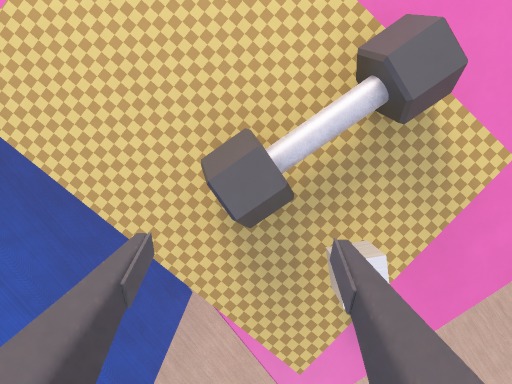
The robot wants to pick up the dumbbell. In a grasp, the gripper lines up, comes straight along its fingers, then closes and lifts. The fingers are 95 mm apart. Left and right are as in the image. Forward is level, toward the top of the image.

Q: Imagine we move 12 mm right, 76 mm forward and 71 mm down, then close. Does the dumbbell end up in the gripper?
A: No
